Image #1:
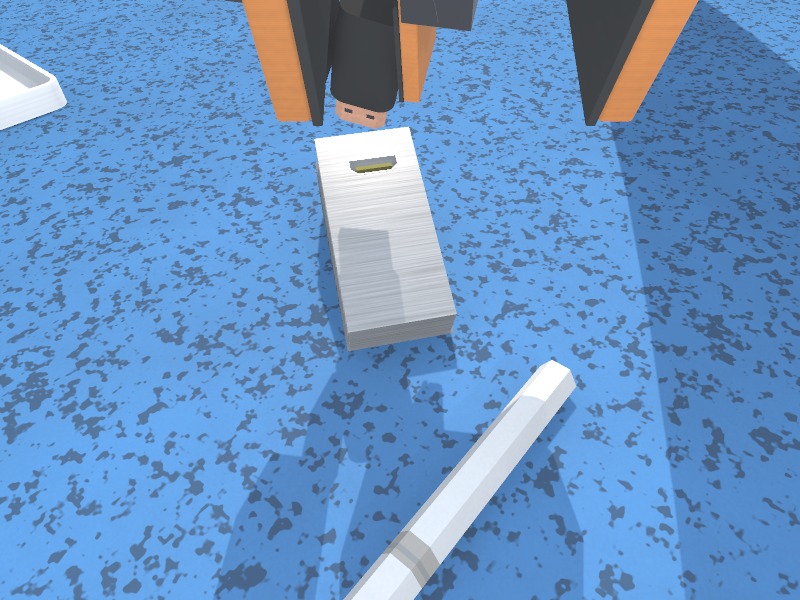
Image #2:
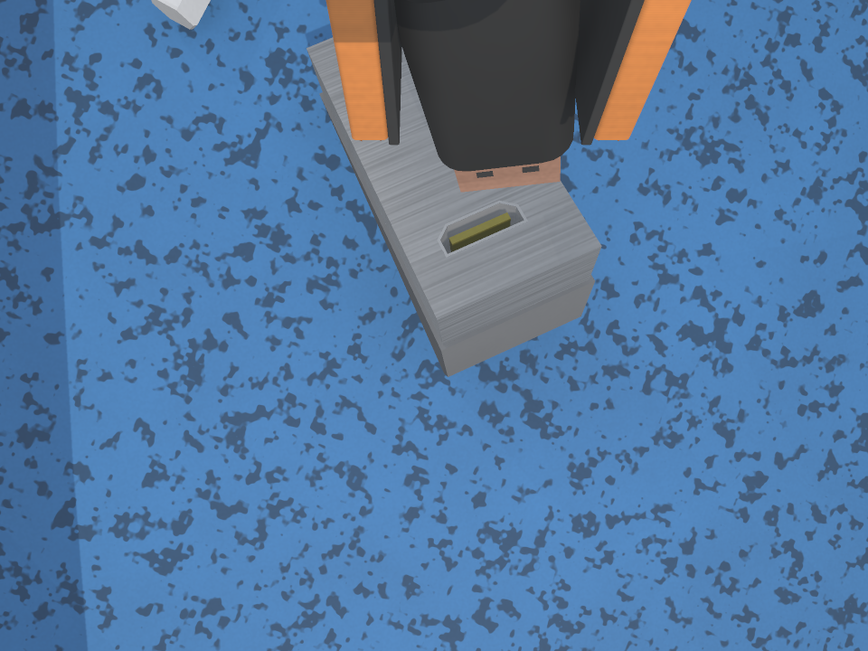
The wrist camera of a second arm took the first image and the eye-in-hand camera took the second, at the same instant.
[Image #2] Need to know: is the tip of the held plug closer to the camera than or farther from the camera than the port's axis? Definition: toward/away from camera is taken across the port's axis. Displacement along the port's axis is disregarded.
Closer

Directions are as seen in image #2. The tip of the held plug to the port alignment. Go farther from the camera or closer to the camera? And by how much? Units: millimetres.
1.5 mm farther

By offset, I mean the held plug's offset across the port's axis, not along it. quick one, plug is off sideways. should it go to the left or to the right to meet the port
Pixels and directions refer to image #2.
to the left

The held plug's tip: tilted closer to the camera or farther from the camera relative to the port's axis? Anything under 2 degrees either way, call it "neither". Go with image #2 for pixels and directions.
Farther

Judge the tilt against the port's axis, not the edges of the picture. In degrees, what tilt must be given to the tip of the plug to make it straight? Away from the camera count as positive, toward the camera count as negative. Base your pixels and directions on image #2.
-3°

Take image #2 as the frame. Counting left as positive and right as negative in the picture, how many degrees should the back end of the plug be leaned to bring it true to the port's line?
-6°

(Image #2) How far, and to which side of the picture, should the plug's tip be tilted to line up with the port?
6° to the left

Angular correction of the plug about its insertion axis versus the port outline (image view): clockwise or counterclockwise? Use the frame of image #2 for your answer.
counterclockwise

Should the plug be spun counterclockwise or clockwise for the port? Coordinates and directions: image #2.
Counterclockwise
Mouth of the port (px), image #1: (373, 164)
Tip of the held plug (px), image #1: (359, 118)
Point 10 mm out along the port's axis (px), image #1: (373, 143)
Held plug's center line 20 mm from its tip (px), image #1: (367, 62)
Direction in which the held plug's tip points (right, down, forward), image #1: [-0.16, 0.41, 0.90]
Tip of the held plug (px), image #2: (509, 174)
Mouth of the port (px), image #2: (479, 225)
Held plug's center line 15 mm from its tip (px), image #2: (499, 107)
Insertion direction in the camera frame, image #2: [0.09, 0.34, 0.93]
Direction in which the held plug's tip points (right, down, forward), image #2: [0.19, 0.29, 0.94]
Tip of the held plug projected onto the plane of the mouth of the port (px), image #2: (506, 233)
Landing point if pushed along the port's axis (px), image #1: (360, 157)

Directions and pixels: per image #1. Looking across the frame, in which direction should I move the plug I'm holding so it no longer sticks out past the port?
To the right.
